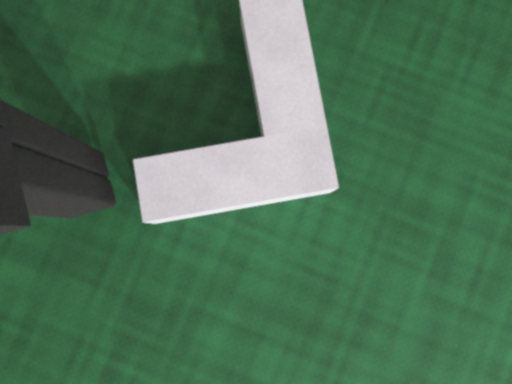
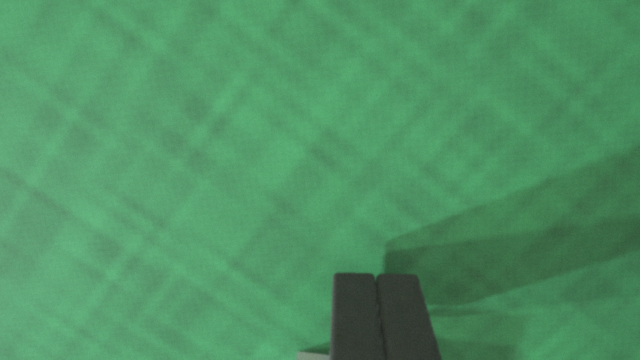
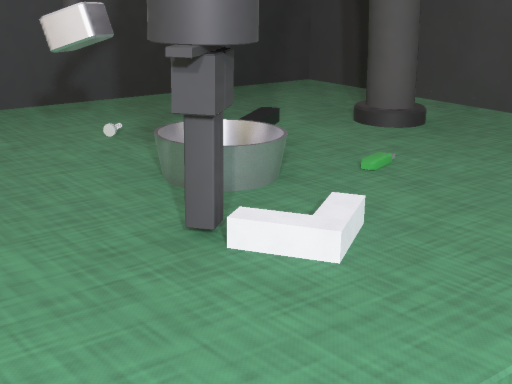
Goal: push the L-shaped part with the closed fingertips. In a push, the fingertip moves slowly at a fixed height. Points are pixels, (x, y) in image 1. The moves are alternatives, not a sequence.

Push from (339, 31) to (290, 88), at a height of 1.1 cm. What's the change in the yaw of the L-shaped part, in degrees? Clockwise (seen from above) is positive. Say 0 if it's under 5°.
-6

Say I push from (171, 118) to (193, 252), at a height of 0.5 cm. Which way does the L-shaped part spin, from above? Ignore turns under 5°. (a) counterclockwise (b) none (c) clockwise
a

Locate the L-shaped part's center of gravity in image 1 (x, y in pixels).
(256, 130)
